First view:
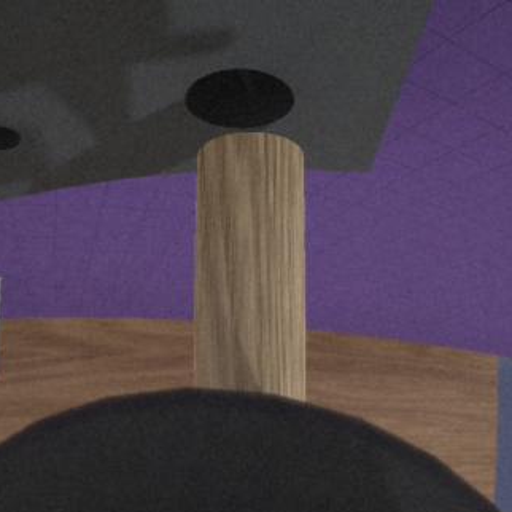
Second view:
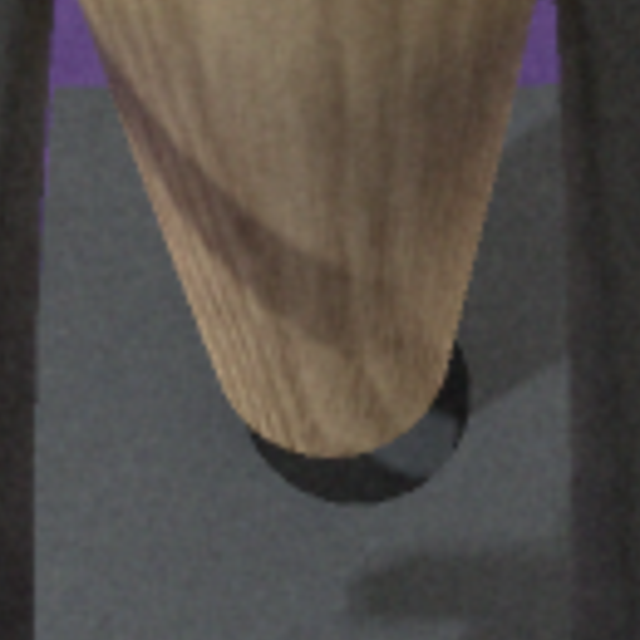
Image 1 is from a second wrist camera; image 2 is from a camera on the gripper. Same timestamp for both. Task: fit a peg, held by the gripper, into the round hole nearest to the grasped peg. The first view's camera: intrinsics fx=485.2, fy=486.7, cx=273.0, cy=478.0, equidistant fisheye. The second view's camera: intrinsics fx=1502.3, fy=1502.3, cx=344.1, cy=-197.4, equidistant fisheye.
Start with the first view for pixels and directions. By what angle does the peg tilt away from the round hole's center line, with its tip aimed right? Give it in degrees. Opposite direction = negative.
-1

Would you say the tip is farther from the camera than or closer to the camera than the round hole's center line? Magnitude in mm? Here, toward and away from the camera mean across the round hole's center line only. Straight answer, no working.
3.1 mm farther

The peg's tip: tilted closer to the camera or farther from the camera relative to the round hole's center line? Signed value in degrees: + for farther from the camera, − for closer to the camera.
-3

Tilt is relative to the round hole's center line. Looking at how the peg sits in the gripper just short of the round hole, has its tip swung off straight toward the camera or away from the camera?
Its tip has swung 3° toward the camera.
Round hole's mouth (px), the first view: [239, 100]
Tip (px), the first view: [250, 156]
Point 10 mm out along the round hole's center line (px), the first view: [238, 130]
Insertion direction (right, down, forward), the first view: [0.00, -0.99, -0.14]
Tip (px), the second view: [331, 343]
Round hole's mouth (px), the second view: [356, 393]
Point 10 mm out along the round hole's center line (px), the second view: [357, 380]
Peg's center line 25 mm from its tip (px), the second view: [327, 283]
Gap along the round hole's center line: 16.6 mm
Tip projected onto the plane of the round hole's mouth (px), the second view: [332, 367]
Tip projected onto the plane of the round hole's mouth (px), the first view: [251, 107]

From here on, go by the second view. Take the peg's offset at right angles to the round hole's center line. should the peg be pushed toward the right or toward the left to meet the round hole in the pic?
toward the right

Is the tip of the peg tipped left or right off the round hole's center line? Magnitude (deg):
0°
